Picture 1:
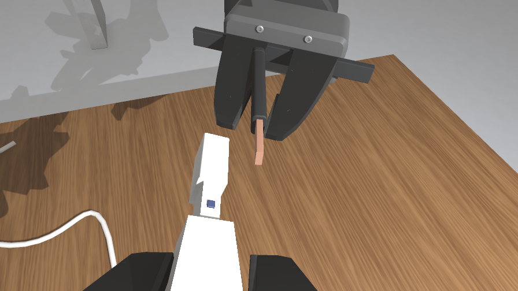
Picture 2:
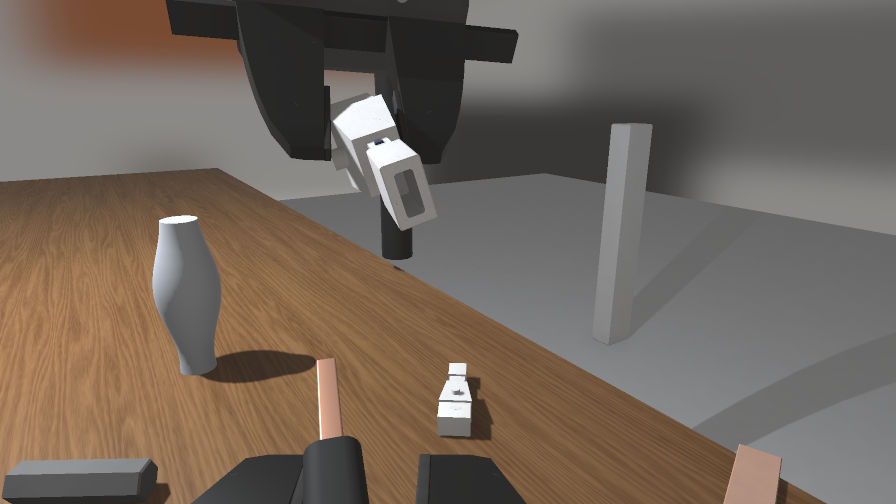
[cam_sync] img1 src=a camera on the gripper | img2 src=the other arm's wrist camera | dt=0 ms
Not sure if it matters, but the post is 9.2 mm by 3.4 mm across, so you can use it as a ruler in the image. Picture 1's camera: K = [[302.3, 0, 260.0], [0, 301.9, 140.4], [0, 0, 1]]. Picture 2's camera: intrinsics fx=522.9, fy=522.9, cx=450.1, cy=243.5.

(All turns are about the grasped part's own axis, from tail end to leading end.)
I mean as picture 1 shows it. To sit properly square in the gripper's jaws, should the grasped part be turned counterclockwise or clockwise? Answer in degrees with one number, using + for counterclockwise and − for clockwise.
+20.8

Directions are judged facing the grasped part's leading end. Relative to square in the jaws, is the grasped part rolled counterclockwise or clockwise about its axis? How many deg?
counterclockwise, 20.8 degrees
